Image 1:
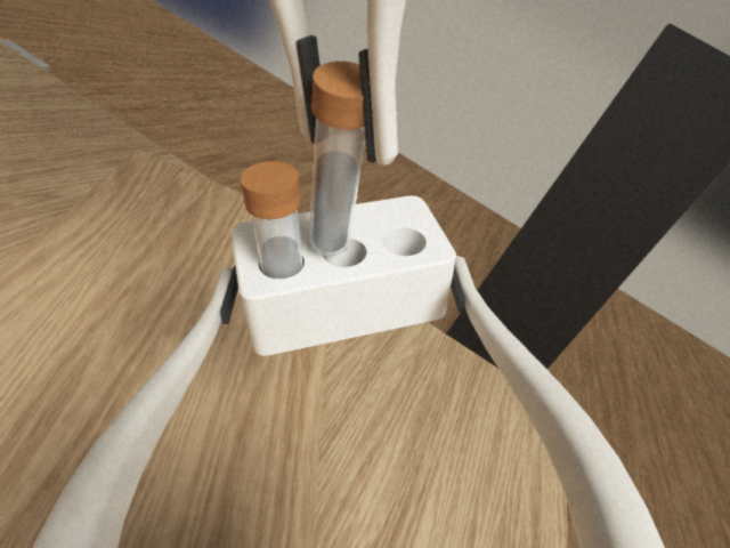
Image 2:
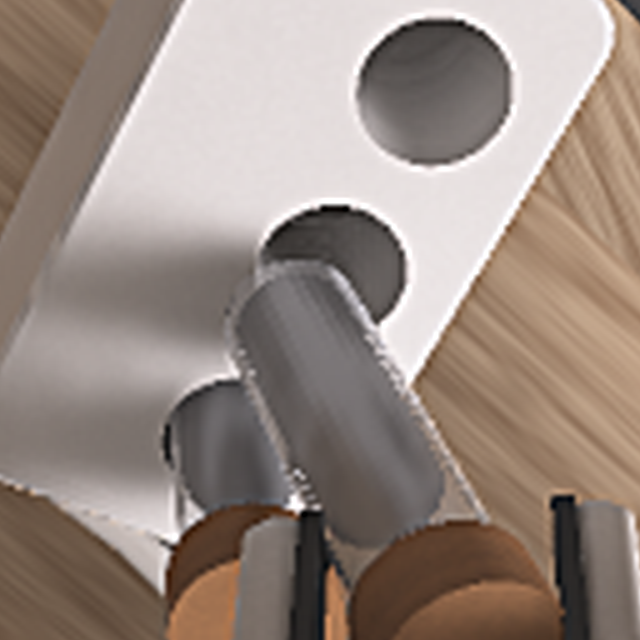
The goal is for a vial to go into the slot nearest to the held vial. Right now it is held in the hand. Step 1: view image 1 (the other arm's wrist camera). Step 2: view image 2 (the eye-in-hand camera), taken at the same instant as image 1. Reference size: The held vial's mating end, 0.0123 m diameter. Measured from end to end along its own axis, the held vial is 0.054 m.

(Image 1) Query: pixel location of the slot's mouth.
[344, 252]
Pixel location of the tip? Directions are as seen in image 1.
[329, 242]
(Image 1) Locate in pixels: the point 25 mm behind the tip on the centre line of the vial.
[335, 178]
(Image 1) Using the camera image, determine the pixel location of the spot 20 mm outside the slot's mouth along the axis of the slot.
[343, 197]
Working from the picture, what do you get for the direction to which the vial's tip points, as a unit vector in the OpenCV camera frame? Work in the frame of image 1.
[-0.13, 0.63, 0.77]
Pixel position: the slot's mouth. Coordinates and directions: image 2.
[332, 274]
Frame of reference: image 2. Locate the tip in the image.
[288, 316]
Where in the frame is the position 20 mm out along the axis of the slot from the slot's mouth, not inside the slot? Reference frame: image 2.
[354, 386]
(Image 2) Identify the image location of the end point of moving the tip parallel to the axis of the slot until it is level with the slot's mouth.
[286, 301]
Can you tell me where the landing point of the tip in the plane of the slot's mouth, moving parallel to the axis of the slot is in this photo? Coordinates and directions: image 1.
[329, 249]
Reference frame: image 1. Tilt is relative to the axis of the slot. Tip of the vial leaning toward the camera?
No
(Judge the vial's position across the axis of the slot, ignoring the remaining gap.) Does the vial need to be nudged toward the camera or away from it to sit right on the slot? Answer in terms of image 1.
Toward it
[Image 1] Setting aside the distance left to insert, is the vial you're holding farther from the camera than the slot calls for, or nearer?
Farther
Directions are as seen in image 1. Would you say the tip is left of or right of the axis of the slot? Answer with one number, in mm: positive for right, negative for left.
-4.6
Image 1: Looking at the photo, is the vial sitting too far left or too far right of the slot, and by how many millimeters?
Too far left, 4.6 mm
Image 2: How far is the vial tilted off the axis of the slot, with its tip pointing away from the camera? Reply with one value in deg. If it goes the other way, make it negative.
-1
